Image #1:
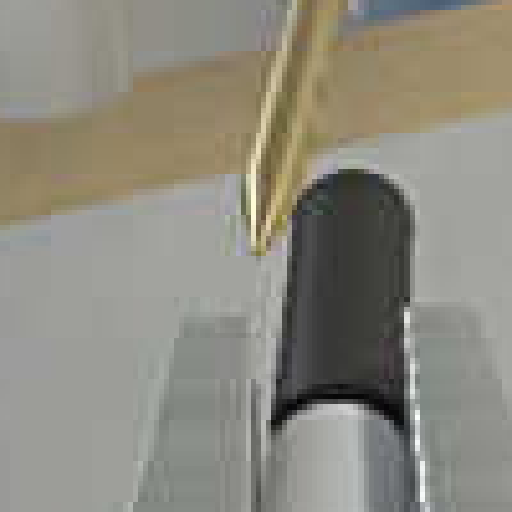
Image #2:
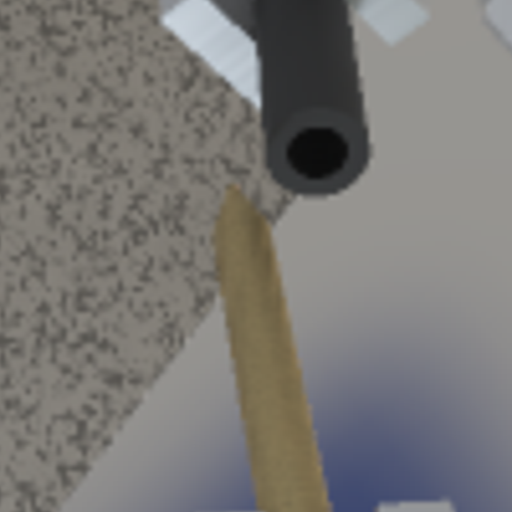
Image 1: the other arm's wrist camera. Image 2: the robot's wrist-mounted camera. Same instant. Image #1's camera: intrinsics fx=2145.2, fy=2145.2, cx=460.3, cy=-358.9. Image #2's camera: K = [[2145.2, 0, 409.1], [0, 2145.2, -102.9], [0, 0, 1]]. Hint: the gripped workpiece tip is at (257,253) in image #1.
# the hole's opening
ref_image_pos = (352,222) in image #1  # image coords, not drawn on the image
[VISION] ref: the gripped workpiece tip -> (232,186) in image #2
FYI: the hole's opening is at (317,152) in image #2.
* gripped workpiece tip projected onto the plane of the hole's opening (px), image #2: (232,183)
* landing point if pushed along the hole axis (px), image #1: (256,256)
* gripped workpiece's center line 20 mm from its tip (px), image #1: (295,94)
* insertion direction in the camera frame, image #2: [-0.10, -0.45, 0.89]
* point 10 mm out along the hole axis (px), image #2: (326,230)
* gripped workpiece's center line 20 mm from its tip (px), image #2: (263,350)
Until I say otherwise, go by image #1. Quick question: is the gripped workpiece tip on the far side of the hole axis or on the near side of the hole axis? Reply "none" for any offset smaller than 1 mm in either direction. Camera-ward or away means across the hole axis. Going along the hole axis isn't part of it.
far side
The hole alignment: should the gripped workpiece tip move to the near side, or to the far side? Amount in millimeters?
3 mm to the near side
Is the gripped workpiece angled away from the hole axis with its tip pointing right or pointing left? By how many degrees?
4° left
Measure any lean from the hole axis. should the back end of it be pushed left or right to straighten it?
left
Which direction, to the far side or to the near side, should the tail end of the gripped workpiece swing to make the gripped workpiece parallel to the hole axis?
far side
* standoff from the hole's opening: 0 mm
